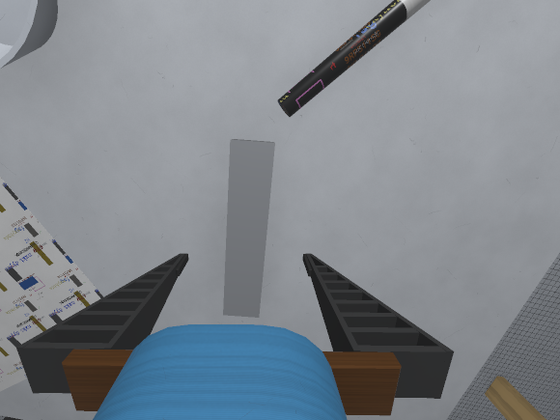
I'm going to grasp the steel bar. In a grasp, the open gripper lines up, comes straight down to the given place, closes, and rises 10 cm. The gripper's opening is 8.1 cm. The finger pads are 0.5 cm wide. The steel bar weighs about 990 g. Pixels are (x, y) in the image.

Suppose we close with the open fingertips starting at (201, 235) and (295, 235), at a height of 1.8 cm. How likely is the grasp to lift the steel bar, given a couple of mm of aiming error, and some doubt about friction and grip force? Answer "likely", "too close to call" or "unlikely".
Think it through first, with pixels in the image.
Way in: clear.
The fingers overlap it by 0.6 cm from their tips.
Width at the pads: 3.3 cm
Once gripped, the pads press on it about 5° from head-on.
Weight: about 990 g
Center of mass: (246, 232), 0.0 cm horizontally from the middle of where it's gripped
The pads can hold that.
Answer: likely
